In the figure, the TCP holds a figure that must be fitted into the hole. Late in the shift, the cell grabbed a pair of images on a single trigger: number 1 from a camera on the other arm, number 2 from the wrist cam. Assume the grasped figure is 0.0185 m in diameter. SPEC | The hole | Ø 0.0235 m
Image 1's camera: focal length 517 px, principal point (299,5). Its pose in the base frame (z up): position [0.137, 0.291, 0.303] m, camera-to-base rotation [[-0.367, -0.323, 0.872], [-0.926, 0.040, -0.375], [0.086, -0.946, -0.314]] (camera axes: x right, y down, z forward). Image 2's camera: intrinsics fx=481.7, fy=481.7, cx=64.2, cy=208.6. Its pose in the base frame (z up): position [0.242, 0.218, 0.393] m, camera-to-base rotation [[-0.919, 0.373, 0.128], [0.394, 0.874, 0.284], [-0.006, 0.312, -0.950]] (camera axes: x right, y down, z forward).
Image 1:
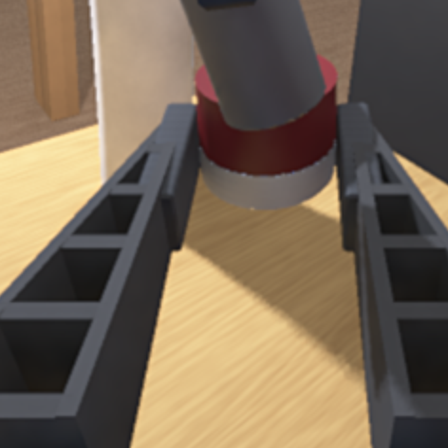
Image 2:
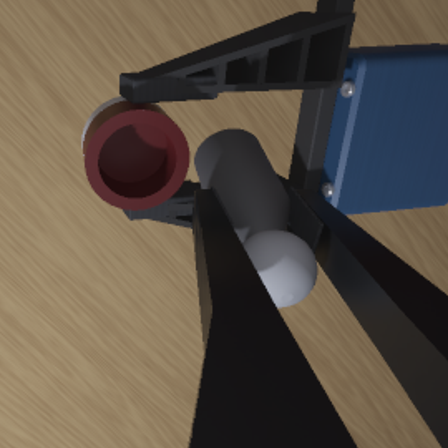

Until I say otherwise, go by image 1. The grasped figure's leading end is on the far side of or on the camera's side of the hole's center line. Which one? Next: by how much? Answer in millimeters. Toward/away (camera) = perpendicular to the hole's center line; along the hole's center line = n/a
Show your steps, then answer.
Image 1: leading end at (276,101), hole at (266,73)
Image 2: leading end at (226,155), hole at (137,162)
Let g be the gap along the axis, d the offset away from image 1's camera, and s the offset to the right in image 1
s ≈ 1.7 mm
In image 1 it looks -5.0 mm out along the axis: 0.9 g + 0.44 d = -5.0
In image 2 it looks 23.5 mm across the axis (right is positive): -0.93 d + 0.37 s = 23.5
Solving: g = 6.5 mm, d = -24.6 mm
Answer: 24.6 mm to the camera's side
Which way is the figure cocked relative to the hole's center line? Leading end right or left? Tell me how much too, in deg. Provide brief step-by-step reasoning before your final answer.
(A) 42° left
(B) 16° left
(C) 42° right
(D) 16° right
Leading end at (276,101)
10 mm back along its center line: (258,50)
If it were straight, that would be at (275,49)
The difference has a component of 16.8 px left
At about 5.95 px/mm, that's 16.8 / 5.95 = 2.8 mm
Its rear end leans asin(2.8 / 10) = 16° that way, so its leading end points right
Answer: D
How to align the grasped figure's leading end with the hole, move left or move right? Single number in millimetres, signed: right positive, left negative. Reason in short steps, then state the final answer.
Leading end at (276,101), hole at (266,73)
Gap along the axis ≈ 6.5 mm
Pushed straight in, it lands at (276,134)
Its miss has a component of 8.5 px right
Scale that way ≈ 4.99 px/mm
Offset = 8.5 / 4.99 = 1.7 mm
Answer: -1.7
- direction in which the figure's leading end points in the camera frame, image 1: [0.28, 0.92, 0.27]
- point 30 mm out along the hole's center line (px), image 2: (154,199)
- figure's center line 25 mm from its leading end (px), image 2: (250,212)
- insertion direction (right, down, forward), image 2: [0.00, -0.39, 0.92]
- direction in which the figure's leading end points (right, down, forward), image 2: [0.02, -0.64, 0.77]
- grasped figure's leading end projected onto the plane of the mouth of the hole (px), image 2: (219,149)
